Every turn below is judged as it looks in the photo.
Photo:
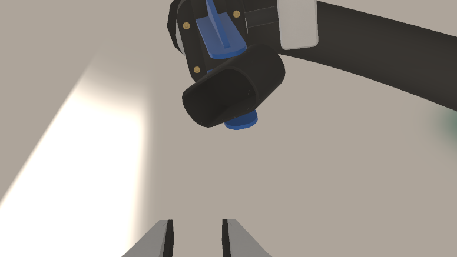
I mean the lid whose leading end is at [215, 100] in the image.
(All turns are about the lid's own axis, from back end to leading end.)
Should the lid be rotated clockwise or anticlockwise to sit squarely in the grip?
Clockwise
